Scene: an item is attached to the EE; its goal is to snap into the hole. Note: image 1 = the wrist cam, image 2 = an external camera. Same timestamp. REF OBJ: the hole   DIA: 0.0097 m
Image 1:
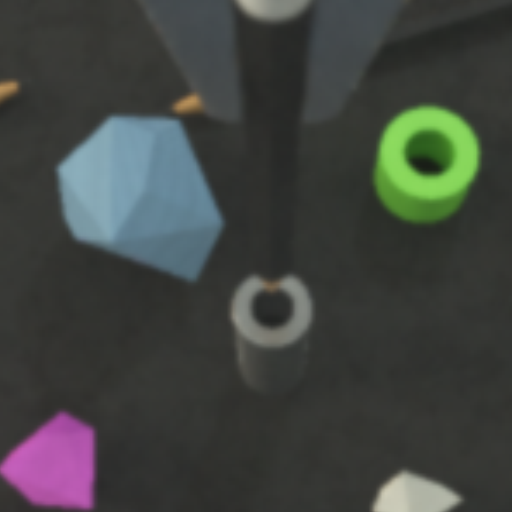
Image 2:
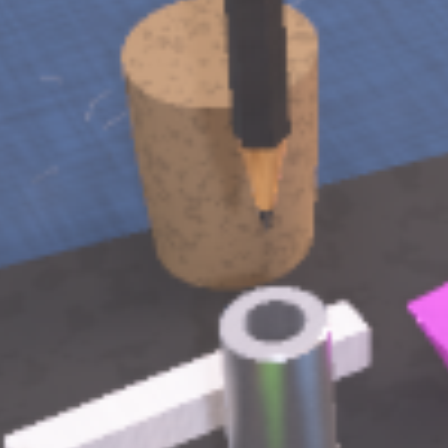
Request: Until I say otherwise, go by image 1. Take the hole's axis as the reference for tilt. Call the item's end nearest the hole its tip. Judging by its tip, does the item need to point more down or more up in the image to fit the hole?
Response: up
